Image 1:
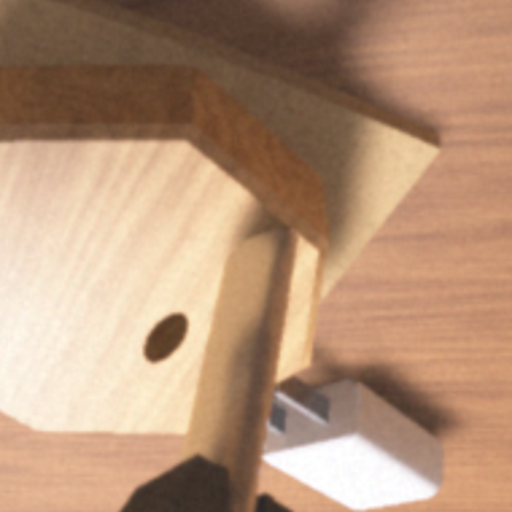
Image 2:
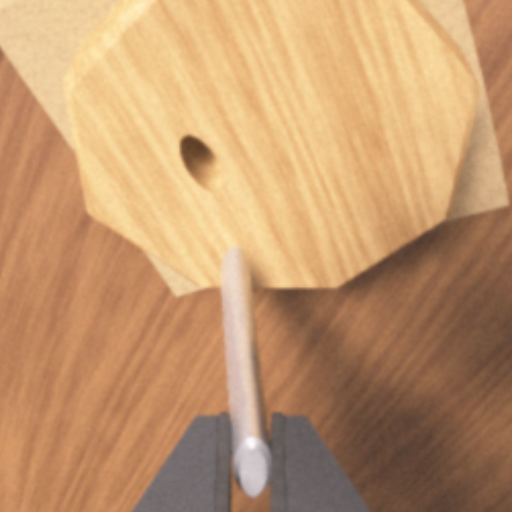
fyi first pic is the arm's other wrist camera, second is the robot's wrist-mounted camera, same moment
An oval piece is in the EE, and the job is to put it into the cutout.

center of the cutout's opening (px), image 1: (165, 338)
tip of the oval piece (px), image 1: (261, 247)
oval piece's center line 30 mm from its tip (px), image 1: (228, 420)
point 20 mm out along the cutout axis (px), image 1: (160, 441)
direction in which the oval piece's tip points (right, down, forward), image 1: [0.17, -0.85, 0.49]
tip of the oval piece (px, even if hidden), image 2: (235, 272)
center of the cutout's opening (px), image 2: (202, 165)
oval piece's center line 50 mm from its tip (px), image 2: (253, 472)
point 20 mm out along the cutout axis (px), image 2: (194, 239)
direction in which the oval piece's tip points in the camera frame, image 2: [-0.07, -0.73, 0.68]
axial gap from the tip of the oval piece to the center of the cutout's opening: 1.0 mm
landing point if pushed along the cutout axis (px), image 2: (235, 269)
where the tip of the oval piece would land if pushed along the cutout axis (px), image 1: (261, 242)
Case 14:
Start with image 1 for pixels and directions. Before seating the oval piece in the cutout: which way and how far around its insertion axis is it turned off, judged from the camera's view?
clockwise 22.6°
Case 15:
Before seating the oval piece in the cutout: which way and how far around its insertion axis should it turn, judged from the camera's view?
counterclockwise 22.6°
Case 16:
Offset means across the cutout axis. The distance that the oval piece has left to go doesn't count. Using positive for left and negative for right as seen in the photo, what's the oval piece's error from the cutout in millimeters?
-14.1 mm
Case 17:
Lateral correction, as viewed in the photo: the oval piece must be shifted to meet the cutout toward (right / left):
Left
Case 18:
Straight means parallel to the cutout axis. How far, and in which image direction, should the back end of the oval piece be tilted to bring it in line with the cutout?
9.0° to the right
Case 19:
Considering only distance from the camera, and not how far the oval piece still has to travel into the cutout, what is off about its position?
It is too close to the camera
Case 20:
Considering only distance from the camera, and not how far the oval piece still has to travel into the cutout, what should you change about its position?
Move it farther from the camera
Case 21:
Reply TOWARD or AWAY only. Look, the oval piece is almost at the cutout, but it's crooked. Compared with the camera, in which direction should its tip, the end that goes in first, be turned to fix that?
AWAY
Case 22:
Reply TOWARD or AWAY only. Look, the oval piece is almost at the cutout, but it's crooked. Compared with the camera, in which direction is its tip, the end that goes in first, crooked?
TOWARD
